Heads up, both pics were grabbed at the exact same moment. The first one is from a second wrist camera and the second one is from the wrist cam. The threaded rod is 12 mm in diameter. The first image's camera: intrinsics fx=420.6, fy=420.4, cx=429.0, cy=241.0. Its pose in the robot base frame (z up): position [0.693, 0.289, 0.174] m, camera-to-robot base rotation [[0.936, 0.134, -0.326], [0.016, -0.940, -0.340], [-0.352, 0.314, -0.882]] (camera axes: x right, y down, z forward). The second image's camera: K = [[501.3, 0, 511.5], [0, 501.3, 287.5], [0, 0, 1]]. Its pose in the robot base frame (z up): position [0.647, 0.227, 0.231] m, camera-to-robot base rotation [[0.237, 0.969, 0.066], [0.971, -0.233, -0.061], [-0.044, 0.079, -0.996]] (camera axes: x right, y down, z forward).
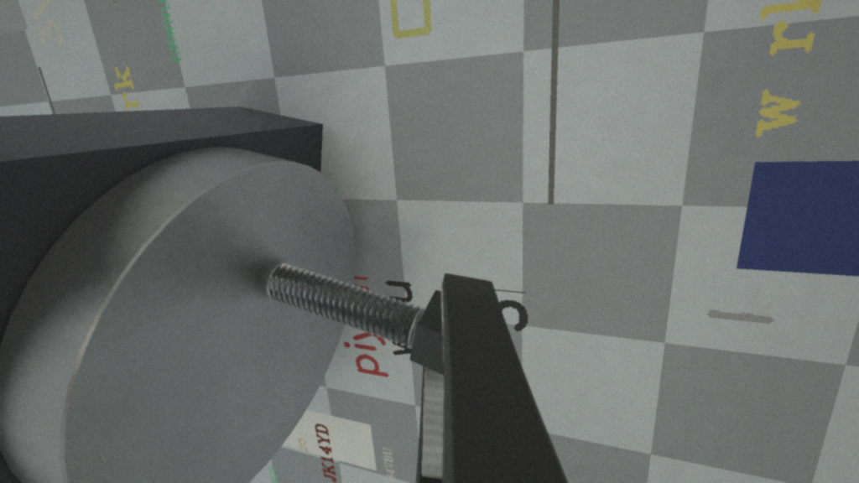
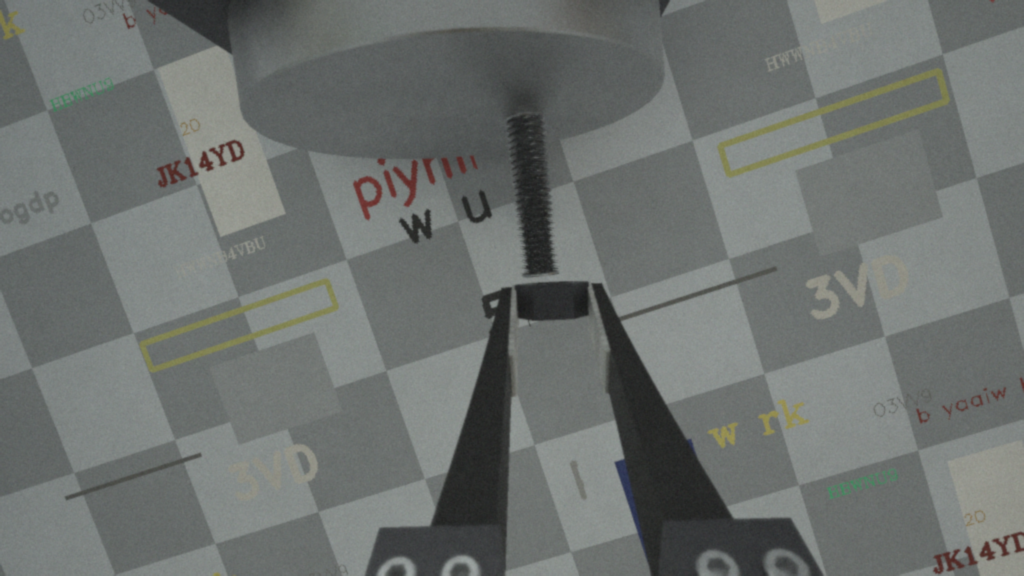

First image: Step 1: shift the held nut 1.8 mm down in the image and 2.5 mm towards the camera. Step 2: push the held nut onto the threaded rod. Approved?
No. That move goes the wrong way. Tilt the held nut's tail end 4° up in the image, pivoting on its leading end. Shift the held nut 1.8 mm down in the image and 2.5 mm away from the camera. Then push it straight on.

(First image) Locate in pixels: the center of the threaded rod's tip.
(419, 328)

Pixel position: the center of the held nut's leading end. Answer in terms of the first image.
(427, 324)

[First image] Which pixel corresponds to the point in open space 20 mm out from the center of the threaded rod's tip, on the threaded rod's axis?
(488, 352)

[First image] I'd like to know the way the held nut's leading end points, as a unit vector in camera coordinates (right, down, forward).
[-0.91, -0.32, 0.28]

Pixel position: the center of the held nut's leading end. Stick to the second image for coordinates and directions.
(551, 282)

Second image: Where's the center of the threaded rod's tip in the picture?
(540, 275)

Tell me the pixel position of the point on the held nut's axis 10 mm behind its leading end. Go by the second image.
(553, 316)

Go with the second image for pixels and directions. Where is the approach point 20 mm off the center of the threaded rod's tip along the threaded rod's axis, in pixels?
(547, 340)

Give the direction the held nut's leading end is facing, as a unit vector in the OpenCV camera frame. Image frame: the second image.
[-0.05, -1.00, -0.05]

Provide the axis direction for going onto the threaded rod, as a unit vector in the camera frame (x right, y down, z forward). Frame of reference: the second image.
[-0.10, -0.99, -0.07]

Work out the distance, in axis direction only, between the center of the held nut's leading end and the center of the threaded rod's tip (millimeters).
2.4

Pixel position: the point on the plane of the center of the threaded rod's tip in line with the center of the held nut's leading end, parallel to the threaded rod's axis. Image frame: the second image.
(550, 274)

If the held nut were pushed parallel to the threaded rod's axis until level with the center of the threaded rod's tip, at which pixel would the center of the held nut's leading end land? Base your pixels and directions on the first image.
(419, 321)

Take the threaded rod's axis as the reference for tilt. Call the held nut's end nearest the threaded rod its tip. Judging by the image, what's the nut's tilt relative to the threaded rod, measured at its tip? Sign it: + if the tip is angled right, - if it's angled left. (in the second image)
3°

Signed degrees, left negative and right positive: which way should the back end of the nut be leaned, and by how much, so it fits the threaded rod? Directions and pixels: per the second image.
+3°
